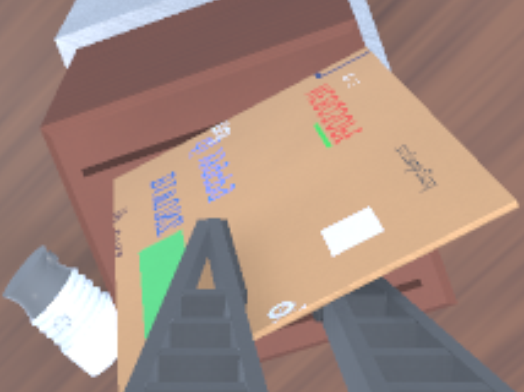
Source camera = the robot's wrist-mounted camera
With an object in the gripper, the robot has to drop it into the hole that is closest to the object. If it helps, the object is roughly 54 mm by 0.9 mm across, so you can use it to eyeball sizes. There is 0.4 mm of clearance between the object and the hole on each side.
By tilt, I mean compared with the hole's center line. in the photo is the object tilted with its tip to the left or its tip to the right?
left
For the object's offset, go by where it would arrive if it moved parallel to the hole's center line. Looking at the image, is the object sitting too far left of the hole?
No
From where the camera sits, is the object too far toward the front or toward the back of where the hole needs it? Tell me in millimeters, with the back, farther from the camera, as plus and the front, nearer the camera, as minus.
-4 mm
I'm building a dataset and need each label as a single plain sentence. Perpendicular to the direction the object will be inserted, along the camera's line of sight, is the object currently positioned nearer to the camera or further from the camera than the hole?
It is positioned nearer to the camera.
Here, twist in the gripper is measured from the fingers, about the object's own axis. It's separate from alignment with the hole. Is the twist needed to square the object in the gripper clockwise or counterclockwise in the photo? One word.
clockwise
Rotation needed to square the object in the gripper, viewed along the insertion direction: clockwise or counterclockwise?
Clockwise
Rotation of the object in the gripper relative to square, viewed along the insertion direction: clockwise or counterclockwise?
Counterclockwise
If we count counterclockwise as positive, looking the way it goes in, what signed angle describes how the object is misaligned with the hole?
7°
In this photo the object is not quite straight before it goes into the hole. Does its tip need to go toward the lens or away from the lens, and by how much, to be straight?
Toward the lens, 3°
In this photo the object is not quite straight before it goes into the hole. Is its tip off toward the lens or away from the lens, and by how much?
Away from the lens, 3°
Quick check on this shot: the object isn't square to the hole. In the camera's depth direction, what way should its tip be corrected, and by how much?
Toward the camera, 3°
